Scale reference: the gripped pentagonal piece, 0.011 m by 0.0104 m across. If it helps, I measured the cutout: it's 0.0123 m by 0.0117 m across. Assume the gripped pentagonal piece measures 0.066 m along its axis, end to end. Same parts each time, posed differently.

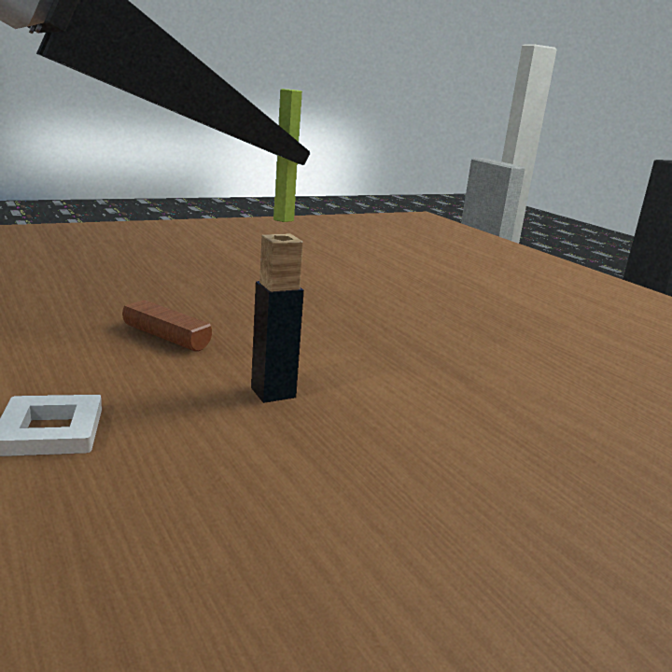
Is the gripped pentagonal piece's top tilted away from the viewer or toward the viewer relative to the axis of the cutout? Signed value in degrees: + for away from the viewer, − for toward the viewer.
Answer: 0
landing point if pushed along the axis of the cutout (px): (282,238)

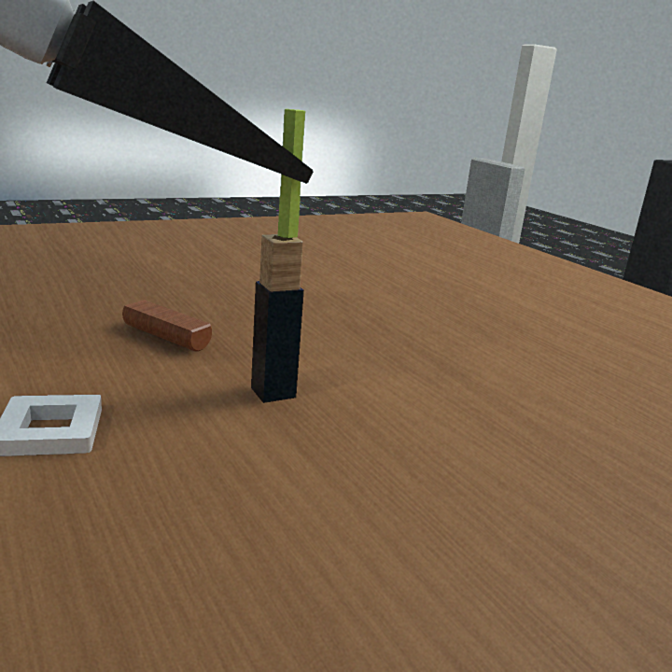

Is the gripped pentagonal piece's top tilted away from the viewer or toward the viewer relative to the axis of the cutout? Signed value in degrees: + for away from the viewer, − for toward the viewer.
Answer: 2
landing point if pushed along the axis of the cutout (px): (287,236)

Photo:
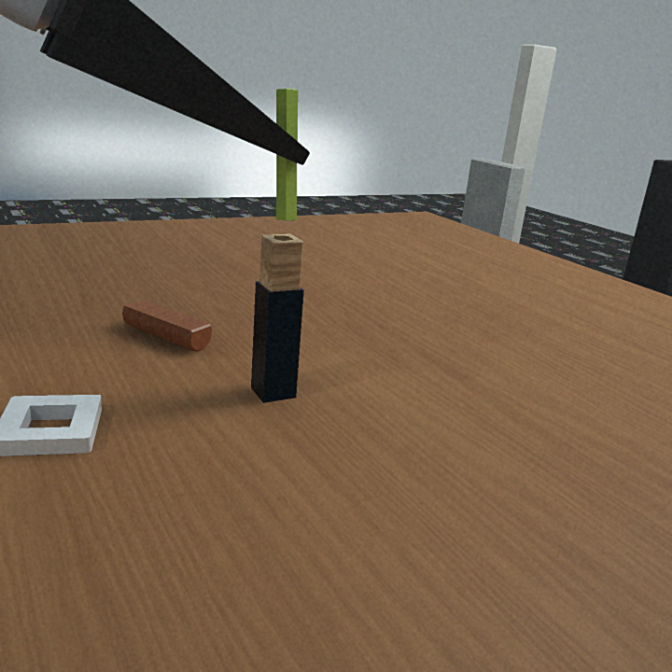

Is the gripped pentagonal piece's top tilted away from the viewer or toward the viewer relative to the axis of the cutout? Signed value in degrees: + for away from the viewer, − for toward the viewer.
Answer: 6
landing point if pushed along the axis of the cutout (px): (285,238)

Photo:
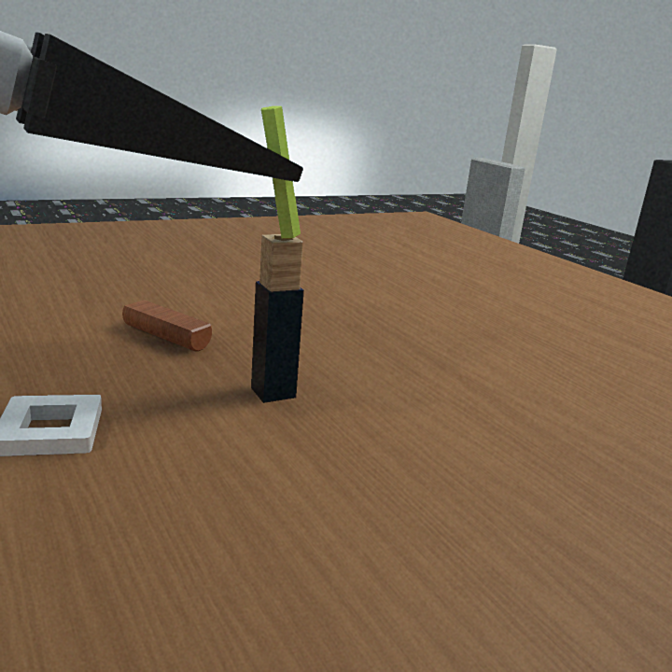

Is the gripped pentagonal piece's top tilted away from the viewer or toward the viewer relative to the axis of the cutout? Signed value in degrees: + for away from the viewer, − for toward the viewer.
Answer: -4
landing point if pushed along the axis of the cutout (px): (289,240)

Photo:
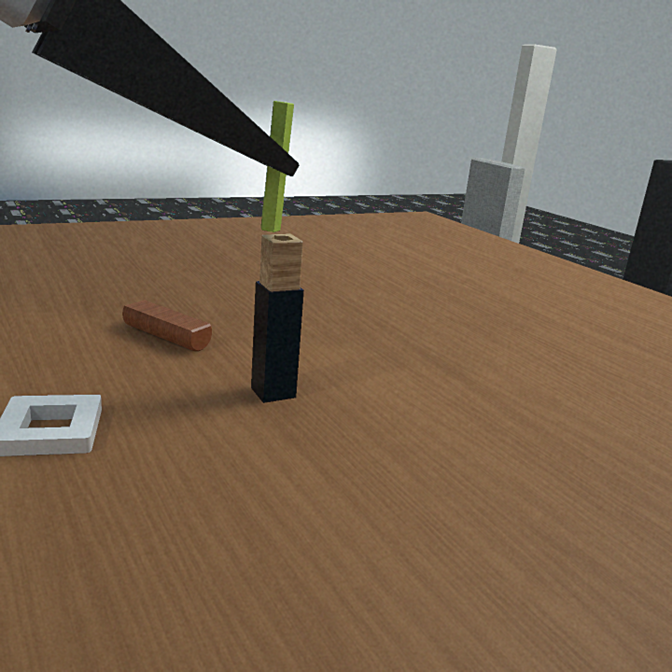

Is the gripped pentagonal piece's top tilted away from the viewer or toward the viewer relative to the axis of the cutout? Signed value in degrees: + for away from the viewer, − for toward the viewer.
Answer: 1
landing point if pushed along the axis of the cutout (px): (269,236)
